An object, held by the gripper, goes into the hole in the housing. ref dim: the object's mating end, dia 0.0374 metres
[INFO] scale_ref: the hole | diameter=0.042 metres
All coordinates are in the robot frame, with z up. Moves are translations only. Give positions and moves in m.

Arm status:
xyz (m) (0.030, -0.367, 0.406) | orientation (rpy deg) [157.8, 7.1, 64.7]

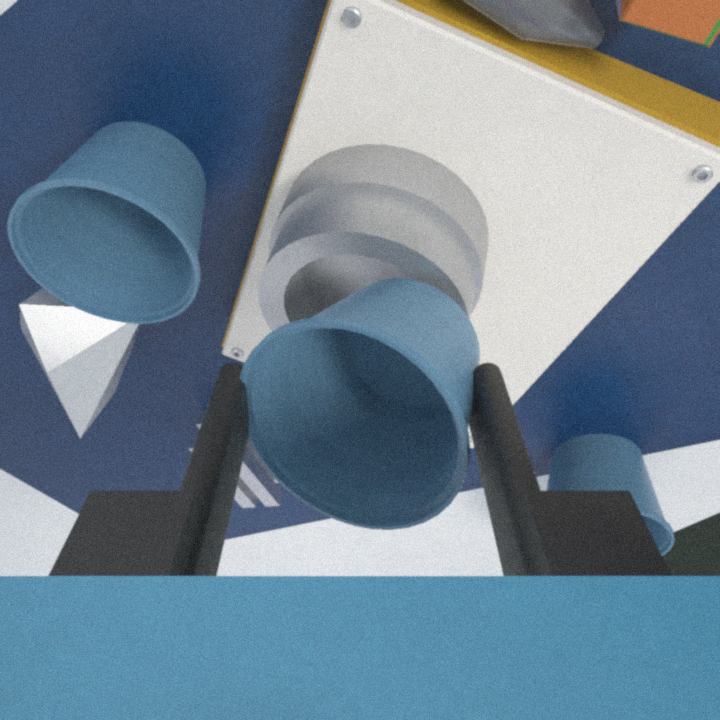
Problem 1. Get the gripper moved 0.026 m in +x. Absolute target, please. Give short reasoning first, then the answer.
Now at (0.030, -0.367, 0.406)
Move by (0.026, 0.000, 0.000)
x: 0.030 + 0.026 = 0.056
y: -0.367 + 0.000 = -0.367
z: 0.406 + 0.000 = 0.406
Answer: (0.056, -0.367, 0.406)

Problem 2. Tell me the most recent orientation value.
[157.8, 7.1, 64.7]
